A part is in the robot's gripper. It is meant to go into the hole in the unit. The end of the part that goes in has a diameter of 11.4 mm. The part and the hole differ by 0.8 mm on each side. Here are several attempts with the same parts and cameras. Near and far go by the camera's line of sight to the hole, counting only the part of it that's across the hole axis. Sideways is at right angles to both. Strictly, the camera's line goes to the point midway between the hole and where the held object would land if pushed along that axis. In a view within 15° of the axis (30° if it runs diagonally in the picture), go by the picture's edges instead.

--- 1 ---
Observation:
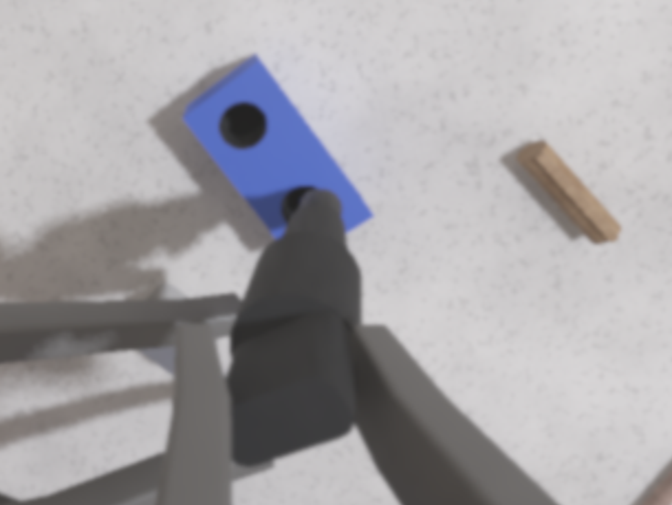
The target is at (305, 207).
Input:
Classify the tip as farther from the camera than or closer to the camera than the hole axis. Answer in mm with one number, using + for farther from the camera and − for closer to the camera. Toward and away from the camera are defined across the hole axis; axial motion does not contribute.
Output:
-1.6

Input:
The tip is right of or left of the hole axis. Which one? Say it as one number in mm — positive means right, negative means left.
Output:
4.1
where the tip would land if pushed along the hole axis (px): (317, 198)

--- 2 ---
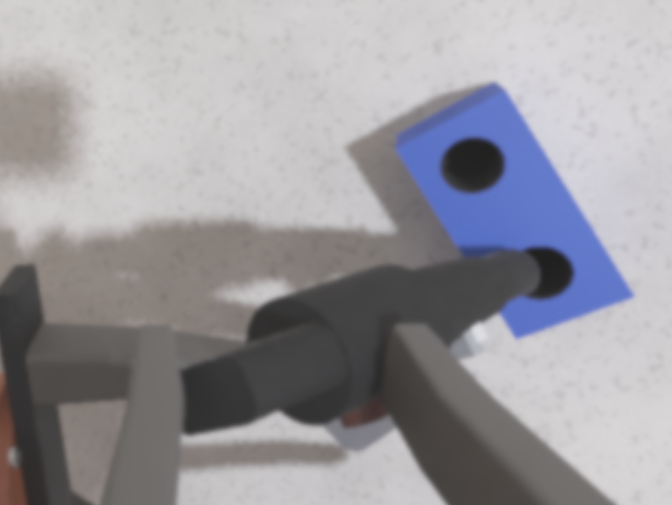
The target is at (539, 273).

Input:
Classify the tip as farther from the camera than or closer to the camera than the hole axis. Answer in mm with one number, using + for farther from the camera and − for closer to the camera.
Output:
-3.7

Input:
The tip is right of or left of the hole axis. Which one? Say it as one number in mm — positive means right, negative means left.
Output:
-4.6

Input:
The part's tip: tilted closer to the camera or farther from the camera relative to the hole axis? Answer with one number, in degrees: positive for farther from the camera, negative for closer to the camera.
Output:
18
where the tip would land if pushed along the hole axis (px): (512, 265)

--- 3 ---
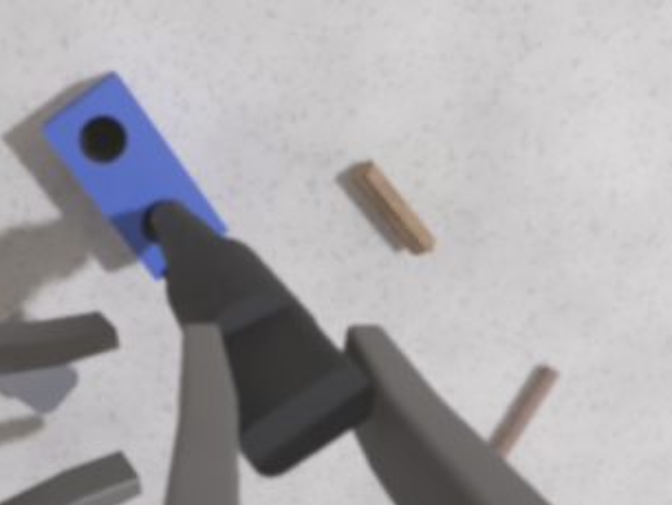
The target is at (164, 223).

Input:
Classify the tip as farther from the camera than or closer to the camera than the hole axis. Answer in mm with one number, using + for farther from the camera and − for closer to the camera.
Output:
-1.4

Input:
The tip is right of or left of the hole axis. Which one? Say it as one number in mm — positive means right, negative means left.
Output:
2.4

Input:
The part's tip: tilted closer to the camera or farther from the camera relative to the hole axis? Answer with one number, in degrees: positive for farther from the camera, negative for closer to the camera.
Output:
-3
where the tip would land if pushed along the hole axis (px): (169, 215)

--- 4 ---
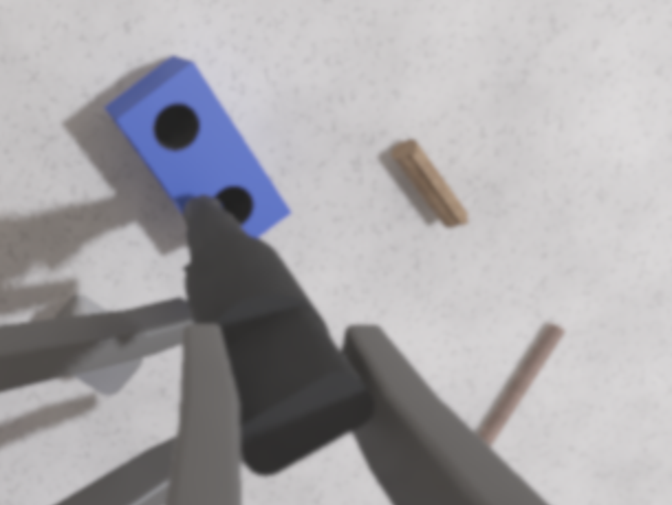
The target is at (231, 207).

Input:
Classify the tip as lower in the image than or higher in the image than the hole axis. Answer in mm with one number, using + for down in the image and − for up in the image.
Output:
-0.6

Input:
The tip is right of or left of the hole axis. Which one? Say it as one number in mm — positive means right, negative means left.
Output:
-10.7
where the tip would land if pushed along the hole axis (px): (197, 207)

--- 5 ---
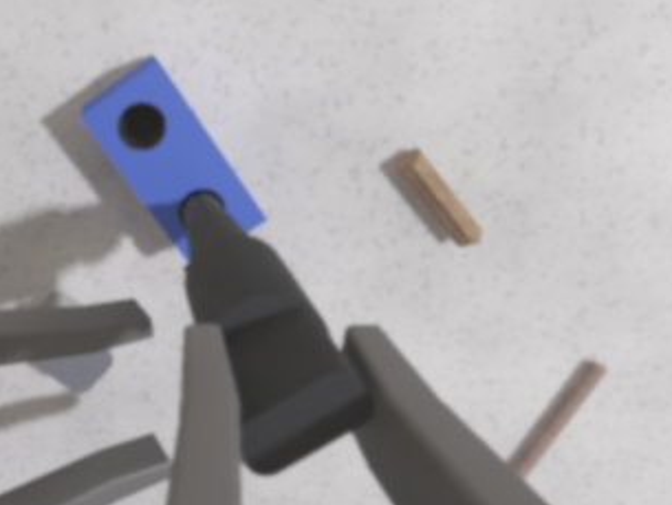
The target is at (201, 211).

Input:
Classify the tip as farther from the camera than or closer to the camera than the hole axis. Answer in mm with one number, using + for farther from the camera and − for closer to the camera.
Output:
0.0

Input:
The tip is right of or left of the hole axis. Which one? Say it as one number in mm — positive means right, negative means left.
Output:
0.0

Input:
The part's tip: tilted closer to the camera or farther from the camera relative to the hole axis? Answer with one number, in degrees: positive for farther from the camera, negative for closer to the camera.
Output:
0
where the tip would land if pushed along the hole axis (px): (201, 211)

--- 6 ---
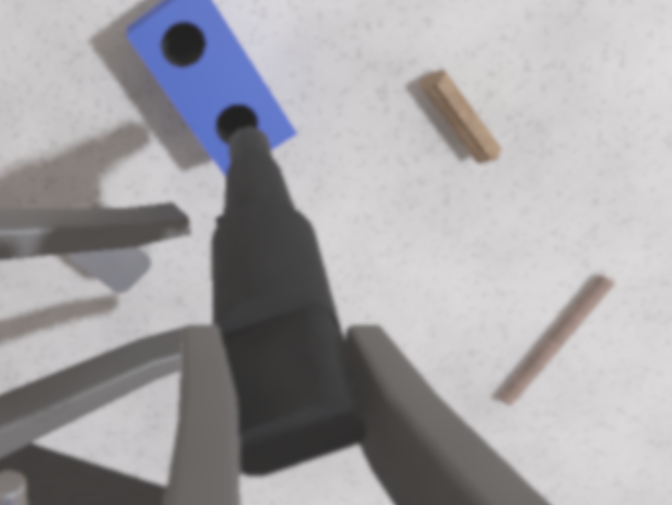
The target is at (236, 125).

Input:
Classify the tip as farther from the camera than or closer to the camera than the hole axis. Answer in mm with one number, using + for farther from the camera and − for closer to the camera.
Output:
-2.1

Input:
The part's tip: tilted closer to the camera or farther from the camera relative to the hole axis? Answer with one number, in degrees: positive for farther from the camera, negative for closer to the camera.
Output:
-5
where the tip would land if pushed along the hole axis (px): (234, 119)

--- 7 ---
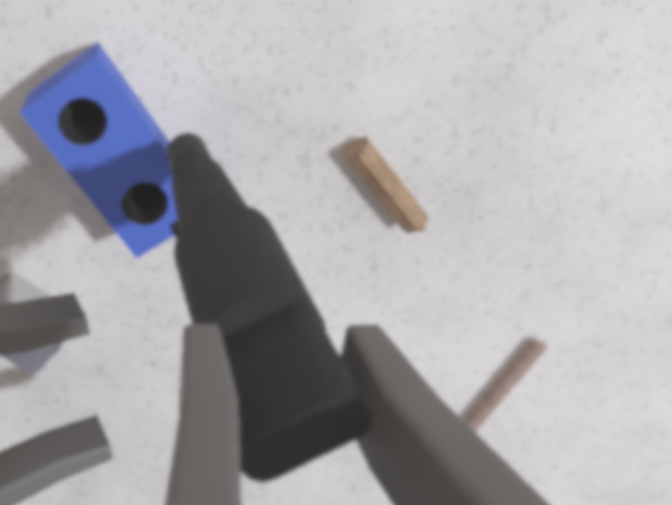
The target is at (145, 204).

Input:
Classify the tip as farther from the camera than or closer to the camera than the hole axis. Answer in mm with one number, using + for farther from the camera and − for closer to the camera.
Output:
-14.1

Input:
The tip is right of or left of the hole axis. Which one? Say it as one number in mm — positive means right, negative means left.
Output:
14.6

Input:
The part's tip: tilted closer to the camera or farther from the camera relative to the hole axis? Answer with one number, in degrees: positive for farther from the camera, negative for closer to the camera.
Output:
-7
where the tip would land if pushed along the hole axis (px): (184, 147)

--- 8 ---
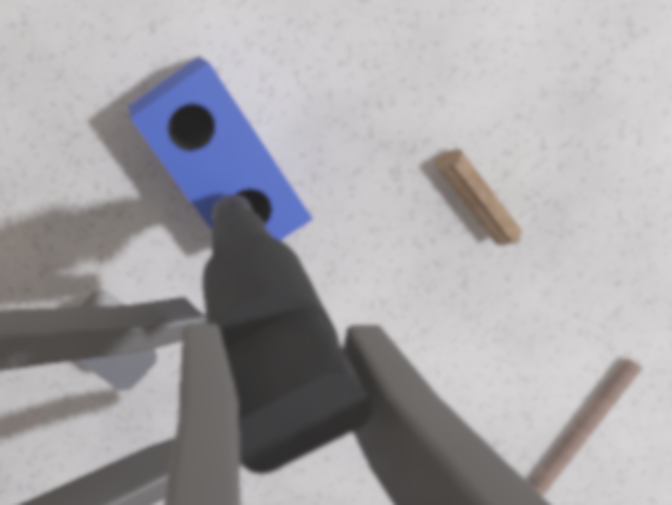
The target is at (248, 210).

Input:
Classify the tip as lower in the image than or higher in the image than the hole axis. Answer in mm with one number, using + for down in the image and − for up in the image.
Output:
-0.9

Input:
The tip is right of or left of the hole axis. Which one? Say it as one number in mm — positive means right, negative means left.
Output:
-6.0

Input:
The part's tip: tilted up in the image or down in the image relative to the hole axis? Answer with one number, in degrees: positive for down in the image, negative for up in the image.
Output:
0
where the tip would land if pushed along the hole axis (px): (228, 208)
